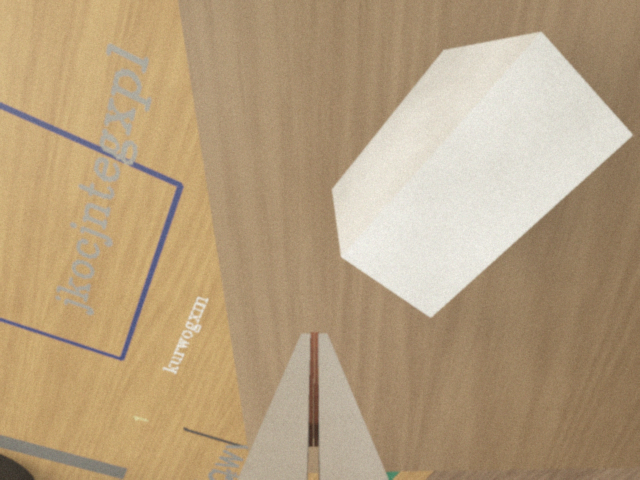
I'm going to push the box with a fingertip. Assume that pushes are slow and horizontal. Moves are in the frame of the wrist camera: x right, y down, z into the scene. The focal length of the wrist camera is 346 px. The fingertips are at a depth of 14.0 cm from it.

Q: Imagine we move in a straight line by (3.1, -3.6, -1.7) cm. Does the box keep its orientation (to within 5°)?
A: Yes.
